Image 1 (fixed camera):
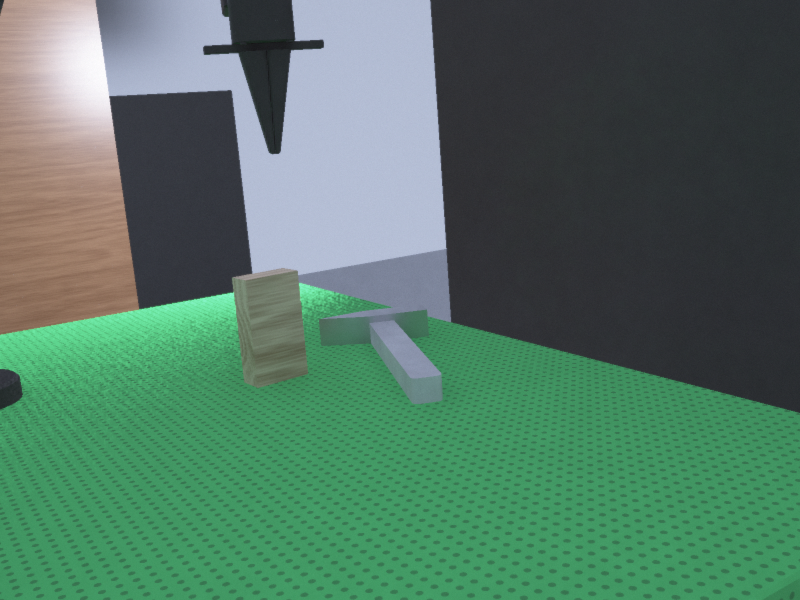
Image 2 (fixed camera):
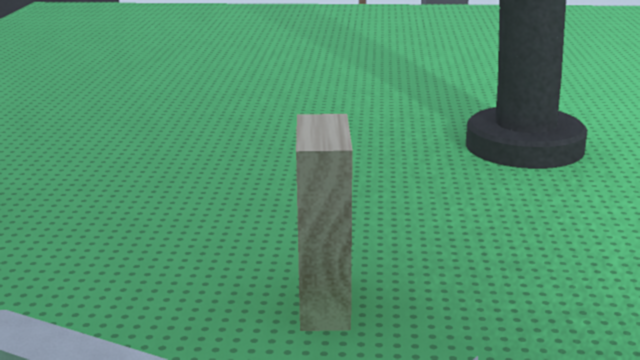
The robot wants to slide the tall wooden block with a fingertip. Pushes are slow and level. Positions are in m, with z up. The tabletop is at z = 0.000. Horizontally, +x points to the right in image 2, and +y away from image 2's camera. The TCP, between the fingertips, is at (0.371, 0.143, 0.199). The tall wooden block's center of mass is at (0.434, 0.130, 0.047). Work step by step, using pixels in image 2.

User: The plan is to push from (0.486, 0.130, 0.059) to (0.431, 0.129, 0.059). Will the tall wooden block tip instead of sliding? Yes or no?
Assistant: Center of mass: (323, 221)
Path: (428, 199) to (316, 201)
The push is 0.059 m up, and the edge of the base is 0.013 m past the center of mass.
Tipping takes table friction over about 0.2, and most tables have more.
Answer: Yes
